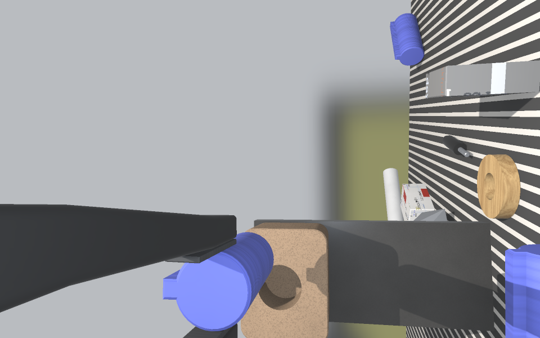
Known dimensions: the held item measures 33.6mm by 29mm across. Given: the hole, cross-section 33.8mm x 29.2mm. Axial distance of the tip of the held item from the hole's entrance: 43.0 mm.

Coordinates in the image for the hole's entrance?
(279, 287)
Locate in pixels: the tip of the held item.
(247, 258)
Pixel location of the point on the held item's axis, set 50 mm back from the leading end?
(225, 279)
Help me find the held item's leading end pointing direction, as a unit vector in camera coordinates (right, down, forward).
[0.13, 0.07, 0.99]
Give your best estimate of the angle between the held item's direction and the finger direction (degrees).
7.6°
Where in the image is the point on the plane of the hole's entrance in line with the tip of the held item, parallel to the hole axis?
(262, 246)
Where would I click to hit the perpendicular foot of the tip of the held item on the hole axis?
(267, 307)
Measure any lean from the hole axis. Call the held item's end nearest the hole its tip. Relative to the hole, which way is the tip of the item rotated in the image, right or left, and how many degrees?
Left, 2.4 degrees
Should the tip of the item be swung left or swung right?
It should be swung right.
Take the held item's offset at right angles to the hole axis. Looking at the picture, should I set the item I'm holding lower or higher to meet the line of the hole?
lower
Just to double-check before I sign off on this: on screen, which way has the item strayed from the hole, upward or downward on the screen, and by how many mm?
Upward, 26 mm
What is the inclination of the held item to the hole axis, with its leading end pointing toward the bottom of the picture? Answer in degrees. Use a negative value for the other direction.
0.4
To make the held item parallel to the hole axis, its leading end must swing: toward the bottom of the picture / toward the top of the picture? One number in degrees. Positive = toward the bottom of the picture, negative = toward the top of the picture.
-0.4
